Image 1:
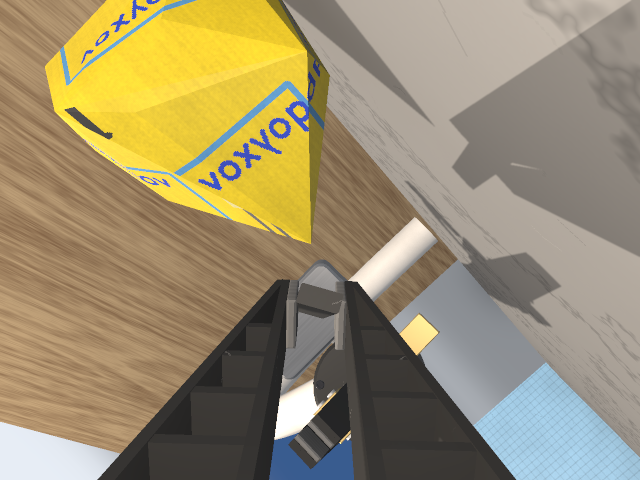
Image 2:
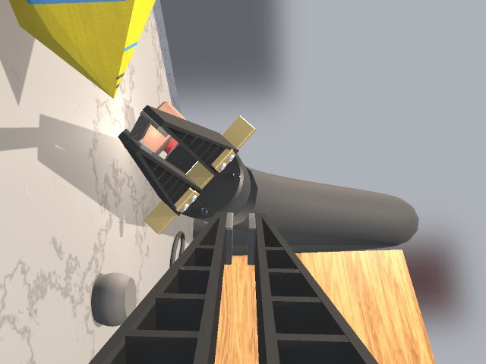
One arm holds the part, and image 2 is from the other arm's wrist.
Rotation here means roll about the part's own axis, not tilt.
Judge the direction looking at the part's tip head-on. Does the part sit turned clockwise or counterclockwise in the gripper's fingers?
Counterclockwise
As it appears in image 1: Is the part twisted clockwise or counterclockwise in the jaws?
Clockwise
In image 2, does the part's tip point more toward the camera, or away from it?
Toward
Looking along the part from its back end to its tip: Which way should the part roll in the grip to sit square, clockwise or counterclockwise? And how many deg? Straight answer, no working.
Counterclockwise, 14°
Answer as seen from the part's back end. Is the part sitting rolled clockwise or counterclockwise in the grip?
Clockwise
